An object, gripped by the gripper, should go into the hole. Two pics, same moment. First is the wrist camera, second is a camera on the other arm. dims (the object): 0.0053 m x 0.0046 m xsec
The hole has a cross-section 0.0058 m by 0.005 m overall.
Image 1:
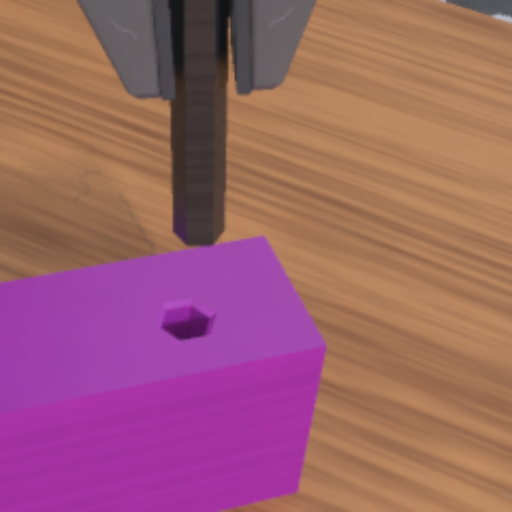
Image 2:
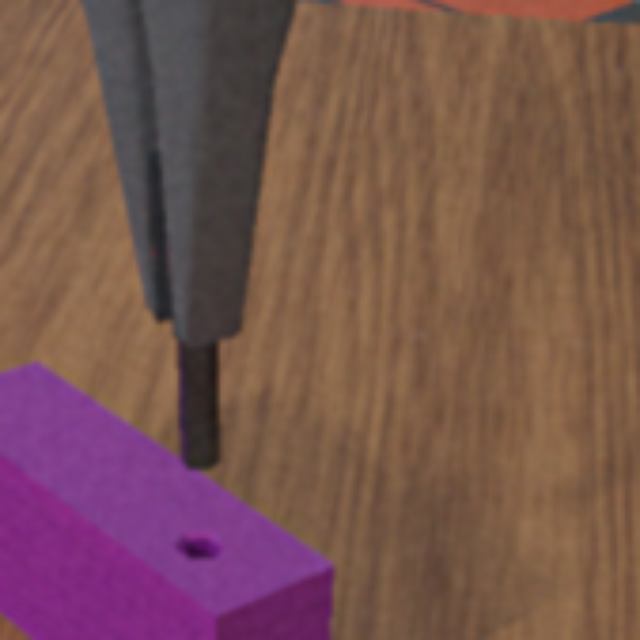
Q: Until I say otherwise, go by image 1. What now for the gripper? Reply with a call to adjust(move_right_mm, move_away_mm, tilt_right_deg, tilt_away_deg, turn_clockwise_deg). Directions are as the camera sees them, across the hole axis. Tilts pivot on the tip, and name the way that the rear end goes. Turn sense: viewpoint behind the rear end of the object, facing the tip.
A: adjust(-0.7, 0.5, 4, 2, -16)
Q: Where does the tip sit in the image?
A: (199, 233)
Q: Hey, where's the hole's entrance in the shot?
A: (186, 318)
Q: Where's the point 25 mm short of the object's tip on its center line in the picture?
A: (198, 16)
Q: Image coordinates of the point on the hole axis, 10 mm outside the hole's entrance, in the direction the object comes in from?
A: (191, 250)
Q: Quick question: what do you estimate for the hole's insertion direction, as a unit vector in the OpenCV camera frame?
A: [-0.07, 0.65, 0.75]
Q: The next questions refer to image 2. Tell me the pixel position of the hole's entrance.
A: (200, 545)
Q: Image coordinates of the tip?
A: (200, 463)
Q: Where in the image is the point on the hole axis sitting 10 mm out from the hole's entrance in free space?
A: (202, 479)
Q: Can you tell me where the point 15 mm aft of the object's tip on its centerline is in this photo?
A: (197, 357)
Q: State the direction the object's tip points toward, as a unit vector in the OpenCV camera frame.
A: [0.02, 0.93, 0.35]
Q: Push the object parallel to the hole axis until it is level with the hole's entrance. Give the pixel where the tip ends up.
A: (198, 548)
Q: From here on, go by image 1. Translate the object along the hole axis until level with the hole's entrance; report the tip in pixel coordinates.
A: (192, 322)
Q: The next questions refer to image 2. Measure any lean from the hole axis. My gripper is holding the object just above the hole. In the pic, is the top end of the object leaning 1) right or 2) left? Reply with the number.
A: 2
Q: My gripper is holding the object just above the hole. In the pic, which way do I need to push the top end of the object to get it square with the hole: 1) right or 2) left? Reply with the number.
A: 1
